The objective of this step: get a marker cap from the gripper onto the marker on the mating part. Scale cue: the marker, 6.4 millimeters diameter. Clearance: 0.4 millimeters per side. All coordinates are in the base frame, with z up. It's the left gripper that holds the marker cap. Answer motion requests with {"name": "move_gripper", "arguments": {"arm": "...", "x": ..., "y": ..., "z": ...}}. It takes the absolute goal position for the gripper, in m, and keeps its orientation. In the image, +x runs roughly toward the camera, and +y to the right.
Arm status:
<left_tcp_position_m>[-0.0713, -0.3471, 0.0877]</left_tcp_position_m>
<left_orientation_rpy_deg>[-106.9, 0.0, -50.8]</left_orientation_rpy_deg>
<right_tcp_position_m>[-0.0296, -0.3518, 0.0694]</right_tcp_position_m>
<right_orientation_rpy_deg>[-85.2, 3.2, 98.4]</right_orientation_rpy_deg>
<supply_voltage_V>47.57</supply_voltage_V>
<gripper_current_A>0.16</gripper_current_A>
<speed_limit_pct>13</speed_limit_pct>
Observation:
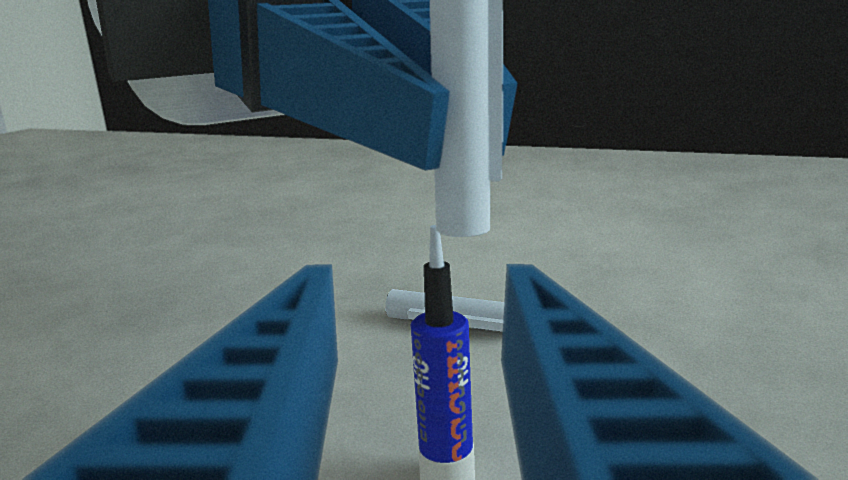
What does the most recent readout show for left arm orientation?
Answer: [-106.9, 0.0, -50.8]

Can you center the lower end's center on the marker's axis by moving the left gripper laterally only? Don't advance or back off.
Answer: {"name": "move_gripper", "arguments": {"arm": "left", "x": -0.0795, "y": -0.3539, "z": 0.0877}}

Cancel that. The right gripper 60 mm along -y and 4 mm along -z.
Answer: {"name": "move_gripper", "arguments": {"arm": "right", "x": -0.0296, "y": -0.4118, "z": 0.0654}}
